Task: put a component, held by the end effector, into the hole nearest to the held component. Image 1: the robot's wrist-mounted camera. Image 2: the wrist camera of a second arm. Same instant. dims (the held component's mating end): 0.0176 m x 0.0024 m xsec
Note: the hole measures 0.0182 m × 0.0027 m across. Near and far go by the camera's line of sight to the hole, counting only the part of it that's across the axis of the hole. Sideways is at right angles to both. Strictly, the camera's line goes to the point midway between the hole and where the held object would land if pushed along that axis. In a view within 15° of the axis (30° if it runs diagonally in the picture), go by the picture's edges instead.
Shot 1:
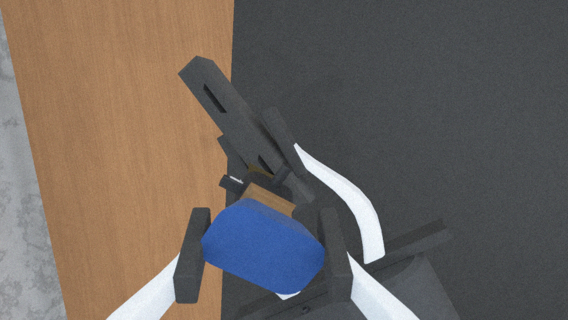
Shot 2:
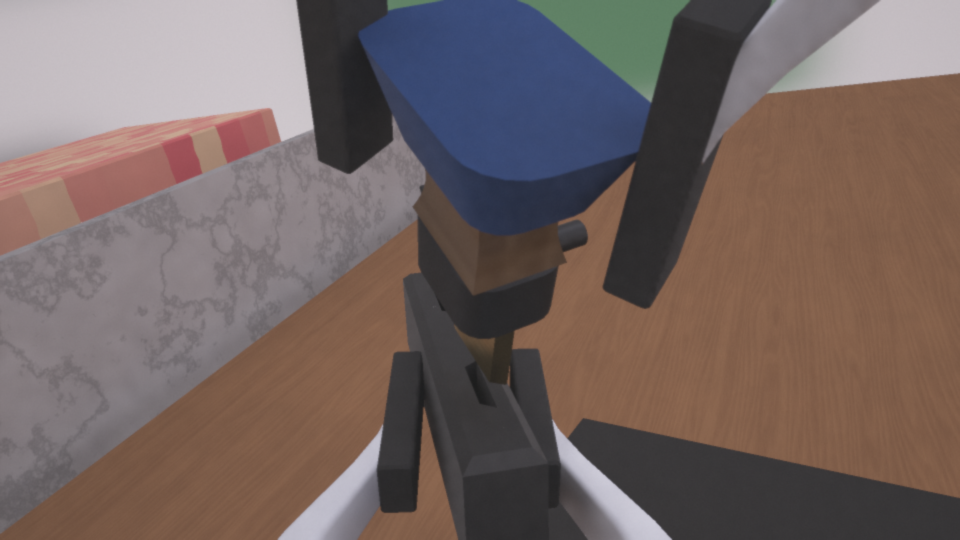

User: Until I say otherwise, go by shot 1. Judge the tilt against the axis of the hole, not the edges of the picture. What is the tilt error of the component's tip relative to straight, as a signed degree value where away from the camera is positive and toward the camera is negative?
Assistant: +6°
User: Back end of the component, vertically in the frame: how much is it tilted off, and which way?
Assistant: 26°, down
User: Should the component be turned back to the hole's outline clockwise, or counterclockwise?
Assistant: clockwise
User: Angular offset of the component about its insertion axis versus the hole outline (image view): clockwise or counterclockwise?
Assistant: counterclockwise
